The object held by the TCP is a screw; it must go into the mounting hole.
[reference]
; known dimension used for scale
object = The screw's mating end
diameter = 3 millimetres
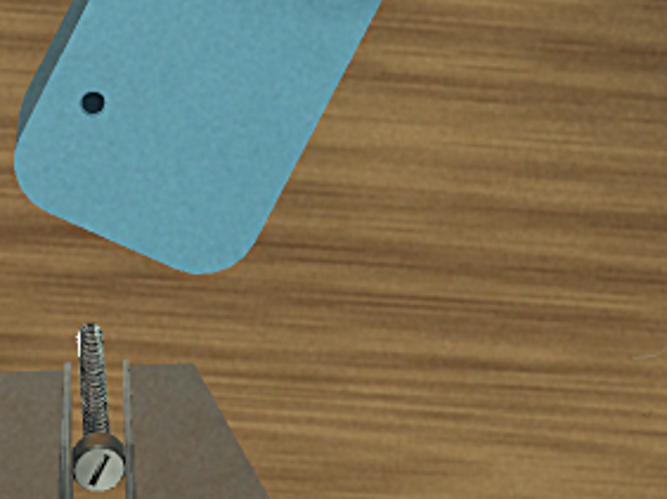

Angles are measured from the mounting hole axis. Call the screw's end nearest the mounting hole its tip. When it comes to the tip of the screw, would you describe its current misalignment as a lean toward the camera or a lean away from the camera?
Toward
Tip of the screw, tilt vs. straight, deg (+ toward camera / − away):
6°
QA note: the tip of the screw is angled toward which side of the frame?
Left
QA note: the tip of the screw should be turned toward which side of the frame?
Right
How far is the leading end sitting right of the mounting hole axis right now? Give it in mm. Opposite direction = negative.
-0.4
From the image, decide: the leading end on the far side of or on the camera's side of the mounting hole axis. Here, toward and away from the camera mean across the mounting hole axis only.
camera's side
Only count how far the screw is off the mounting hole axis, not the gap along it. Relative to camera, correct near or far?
Far
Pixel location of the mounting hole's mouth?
(93, 103)
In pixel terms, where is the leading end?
(89, 333)
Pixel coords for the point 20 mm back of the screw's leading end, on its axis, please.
(97, 449)
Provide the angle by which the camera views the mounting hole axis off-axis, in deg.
22°
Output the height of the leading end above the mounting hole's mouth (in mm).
83.5 mm
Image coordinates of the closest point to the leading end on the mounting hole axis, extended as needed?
(92, 375)
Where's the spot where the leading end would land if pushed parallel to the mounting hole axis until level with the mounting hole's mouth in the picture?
(91, 73)
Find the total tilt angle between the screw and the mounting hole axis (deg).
7°
